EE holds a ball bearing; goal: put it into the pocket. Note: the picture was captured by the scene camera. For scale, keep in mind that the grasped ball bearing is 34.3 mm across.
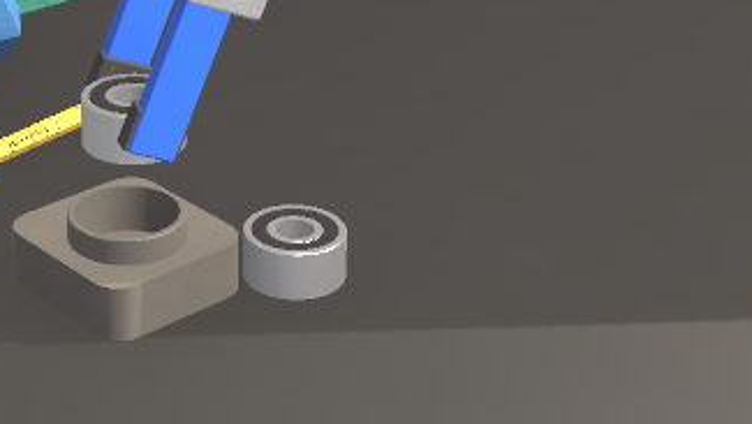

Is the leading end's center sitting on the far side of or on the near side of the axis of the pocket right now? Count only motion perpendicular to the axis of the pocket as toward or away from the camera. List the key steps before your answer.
Leading end at [134, 141], pocket at [126, 210]
Gap along the axis ≈ 18.4 mm
Pushed straight in, it lands at [135, 191]
Its miss has a component of 19.6 px to the far side
Scale that way ≈ 1.43 px/mm
Offset = 19.6 / 1.43 = 13.7 mm
Final answer: Far side
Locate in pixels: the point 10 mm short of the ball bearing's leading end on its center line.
[133, 113]
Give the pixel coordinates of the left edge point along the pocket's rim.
[73, 211]
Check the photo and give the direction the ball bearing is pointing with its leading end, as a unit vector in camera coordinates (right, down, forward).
[0.02, 0.92, 0.38]
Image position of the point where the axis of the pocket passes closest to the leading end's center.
[126, 160]
